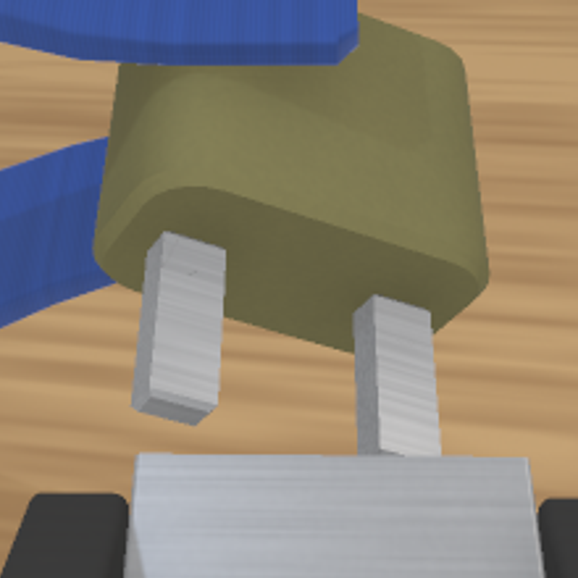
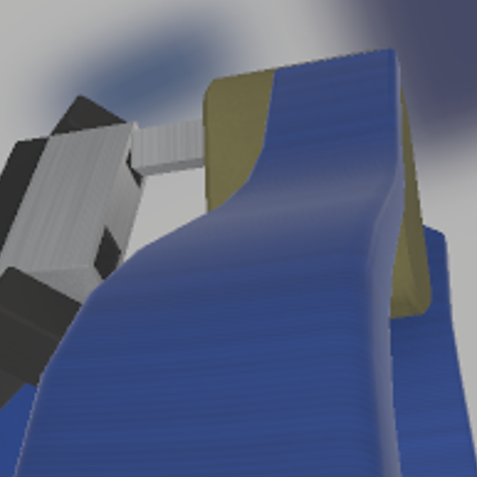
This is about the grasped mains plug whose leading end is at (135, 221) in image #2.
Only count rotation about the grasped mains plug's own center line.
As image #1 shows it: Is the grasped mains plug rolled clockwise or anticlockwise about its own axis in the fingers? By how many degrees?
clockwise, 29.1°
